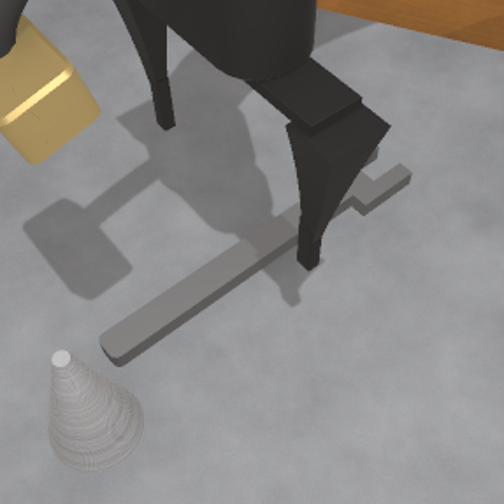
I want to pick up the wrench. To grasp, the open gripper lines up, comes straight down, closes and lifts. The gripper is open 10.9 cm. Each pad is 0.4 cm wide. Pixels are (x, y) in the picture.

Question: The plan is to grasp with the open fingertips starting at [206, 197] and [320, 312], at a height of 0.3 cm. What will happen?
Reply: It's held firmly, and lifts cleanly.
